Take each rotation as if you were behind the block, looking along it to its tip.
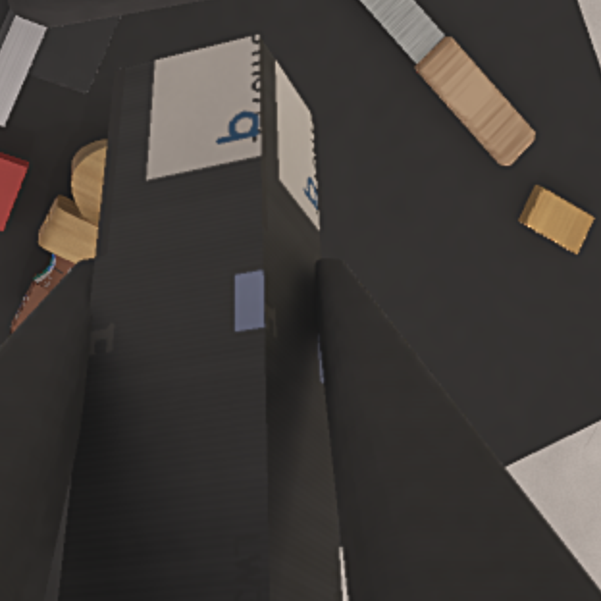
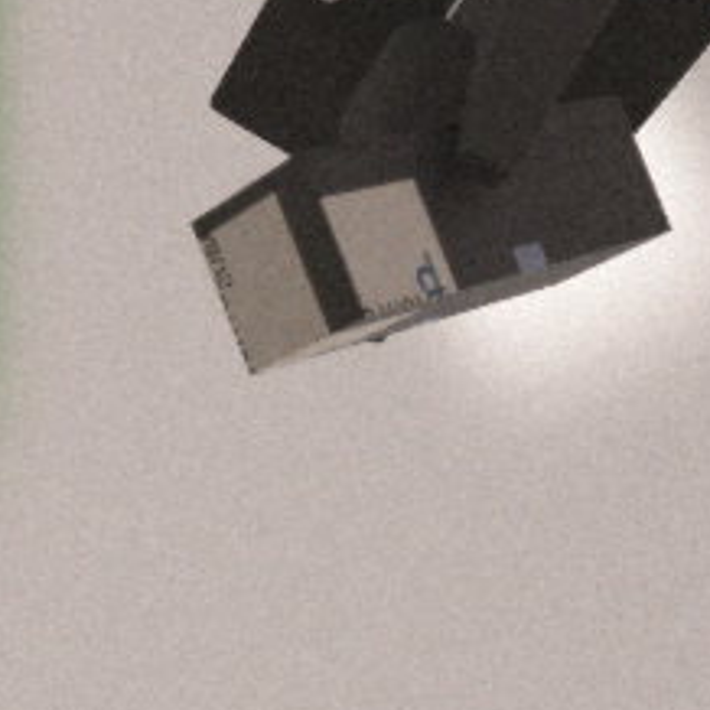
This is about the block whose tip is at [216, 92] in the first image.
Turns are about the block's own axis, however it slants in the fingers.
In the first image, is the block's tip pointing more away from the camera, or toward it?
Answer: Away

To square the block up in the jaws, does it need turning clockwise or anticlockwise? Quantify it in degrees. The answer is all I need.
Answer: Clockwise, 22°
